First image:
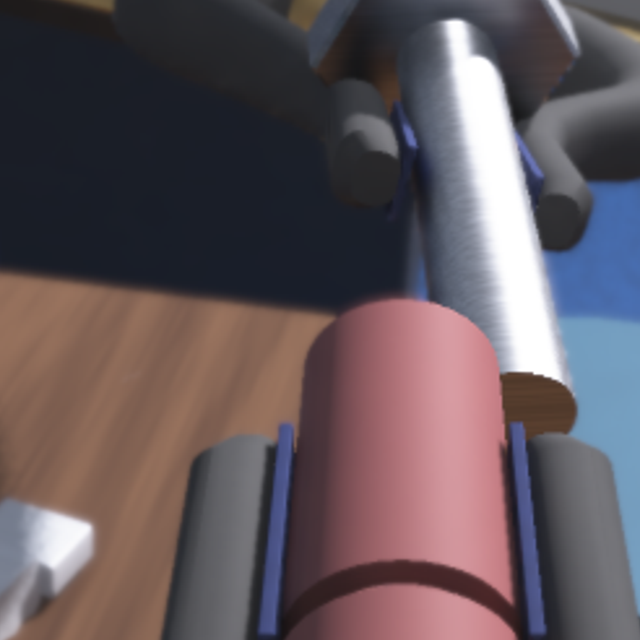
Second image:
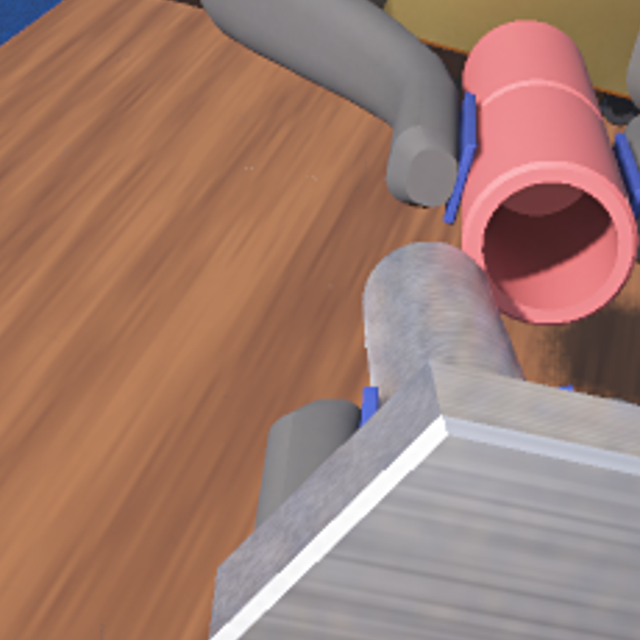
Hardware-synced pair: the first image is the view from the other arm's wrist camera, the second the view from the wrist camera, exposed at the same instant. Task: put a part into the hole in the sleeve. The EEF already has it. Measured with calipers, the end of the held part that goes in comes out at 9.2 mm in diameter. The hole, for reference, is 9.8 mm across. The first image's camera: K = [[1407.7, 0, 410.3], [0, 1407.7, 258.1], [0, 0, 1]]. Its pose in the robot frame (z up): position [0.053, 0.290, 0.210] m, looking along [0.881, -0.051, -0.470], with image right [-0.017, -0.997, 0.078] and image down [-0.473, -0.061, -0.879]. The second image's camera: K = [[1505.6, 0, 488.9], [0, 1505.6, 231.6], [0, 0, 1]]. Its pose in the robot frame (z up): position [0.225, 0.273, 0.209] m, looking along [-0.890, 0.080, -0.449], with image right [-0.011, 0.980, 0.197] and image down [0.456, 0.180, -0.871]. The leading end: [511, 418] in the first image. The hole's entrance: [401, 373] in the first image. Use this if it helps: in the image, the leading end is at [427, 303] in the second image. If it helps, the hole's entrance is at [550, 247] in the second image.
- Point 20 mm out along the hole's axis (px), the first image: [400, 203]

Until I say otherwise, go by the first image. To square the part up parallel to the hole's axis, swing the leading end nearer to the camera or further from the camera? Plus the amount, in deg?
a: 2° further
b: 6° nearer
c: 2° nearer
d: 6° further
b

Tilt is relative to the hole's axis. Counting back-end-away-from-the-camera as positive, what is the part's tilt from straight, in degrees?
-6 degrees
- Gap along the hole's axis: 2.0 mm

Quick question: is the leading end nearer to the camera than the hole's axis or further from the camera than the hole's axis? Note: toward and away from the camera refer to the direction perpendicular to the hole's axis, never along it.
Further

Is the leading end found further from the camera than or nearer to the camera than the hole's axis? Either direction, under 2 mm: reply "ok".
Further
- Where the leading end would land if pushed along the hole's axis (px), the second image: [427, 293]
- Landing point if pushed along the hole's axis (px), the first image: [513, 438]
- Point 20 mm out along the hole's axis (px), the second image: [568, 366]
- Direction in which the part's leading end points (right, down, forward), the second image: [-0.12, -0.26, 0.96]
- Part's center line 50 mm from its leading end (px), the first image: [439, 25]
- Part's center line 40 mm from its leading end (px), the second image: [494, 577]

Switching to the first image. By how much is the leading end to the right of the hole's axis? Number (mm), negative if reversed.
7.1

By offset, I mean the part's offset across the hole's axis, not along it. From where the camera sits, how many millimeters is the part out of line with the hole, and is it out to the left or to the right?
7.1 mm, to the right
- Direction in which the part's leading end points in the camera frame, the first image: [0.08, 0.66, -0.75]

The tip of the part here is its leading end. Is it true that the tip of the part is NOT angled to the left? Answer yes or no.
yes

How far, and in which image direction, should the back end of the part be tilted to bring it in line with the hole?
4° to the right

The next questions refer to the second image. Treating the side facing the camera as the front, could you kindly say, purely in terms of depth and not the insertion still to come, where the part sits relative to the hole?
Behind it
